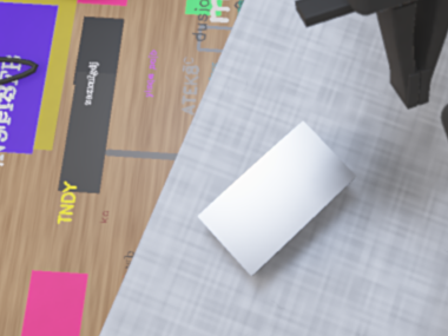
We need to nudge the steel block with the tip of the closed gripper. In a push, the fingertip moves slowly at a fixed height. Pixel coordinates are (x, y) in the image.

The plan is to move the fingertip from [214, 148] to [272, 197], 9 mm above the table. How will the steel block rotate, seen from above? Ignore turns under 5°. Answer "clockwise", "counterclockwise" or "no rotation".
no rotation
